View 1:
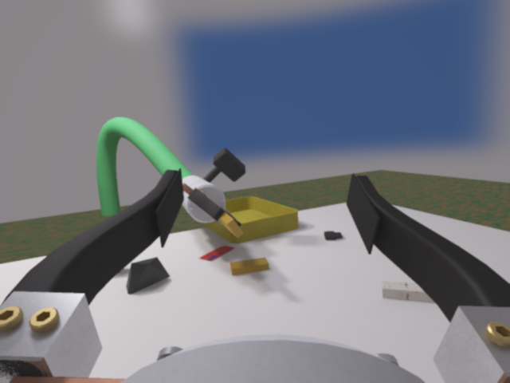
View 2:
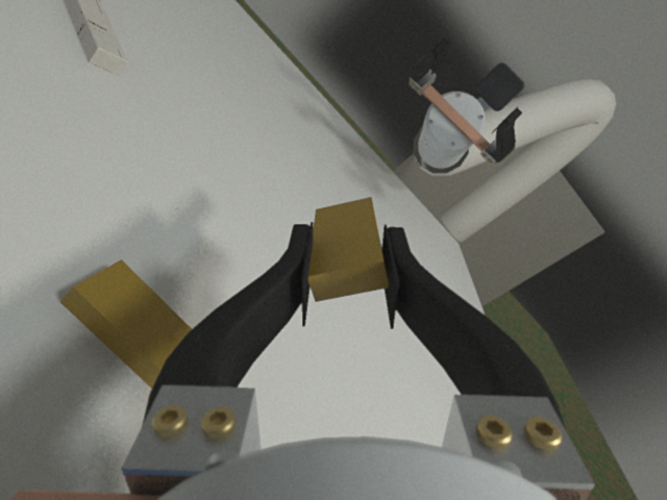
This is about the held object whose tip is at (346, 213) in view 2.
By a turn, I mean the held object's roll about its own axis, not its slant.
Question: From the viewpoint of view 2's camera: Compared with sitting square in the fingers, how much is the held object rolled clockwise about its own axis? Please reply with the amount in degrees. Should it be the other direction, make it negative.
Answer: -15
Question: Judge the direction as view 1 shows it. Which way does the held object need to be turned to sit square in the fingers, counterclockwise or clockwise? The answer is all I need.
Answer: Counterclockwise
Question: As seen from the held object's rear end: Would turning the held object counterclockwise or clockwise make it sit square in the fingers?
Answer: Clockwise
